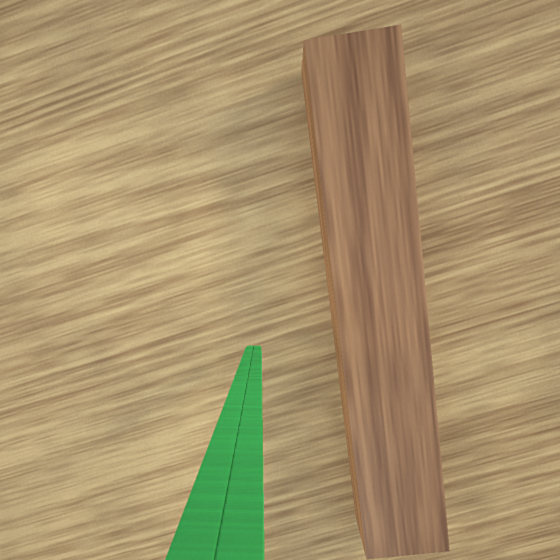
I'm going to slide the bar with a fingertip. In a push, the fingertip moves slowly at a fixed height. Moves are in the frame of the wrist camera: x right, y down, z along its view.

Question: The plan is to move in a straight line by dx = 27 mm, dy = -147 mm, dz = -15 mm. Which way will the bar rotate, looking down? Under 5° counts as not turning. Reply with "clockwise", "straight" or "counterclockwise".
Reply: straight

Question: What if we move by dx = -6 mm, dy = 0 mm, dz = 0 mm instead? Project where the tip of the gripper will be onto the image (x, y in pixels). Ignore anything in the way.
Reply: [240, 348]
